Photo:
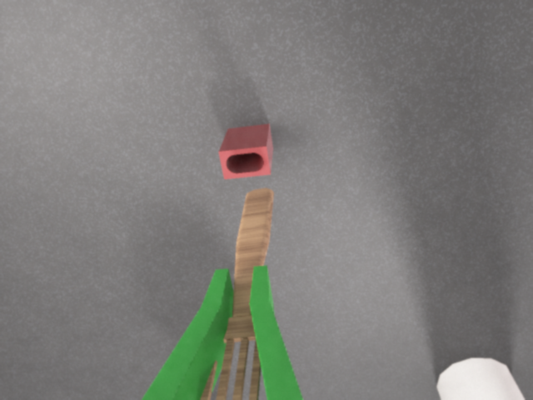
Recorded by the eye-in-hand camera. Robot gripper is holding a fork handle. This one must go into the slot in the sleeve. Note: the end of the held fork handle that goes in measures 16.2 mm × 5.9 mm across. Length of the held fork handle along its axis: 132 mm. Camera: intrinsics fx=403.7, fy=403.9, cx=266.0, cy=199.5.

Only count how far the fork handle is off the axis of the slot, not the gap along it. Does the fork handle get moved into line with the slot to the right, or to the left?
left
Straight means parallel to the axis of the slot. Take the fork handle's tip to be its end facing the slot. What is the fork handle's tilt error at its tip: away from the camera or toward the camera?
The tip is off by 3.2° toward the camera.
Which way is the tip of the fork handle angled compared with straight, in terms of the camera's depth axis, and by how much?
Toward the camera, 3.2°
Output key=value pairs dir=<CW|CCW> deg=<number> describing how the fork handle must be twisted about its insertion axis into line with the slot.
dir=CW deg=4.5
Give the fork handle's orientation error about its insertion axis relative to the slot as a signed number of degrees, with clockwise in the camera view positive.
-4.5°
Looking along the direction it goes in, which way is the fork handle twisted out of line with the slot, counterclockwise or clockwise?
It's twisted 4.5° counterclockwise out of line.
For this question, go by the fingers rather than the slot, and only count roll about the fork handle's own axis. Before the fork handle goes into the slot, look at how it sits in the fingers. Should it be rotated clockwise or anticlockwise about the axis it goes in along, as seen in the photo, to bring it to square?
It should be rotated clockwise.
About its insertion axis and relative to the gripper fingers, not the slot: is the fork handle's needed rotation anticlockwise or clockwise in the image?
clockwise
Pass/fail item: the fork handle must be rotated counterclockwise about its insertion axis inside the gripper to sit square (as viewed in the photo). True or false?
False
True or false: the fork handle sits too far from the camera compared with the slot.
True
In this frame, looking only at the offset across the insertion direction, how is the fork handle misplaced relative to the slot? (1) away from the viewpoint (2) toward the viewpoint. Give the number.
1
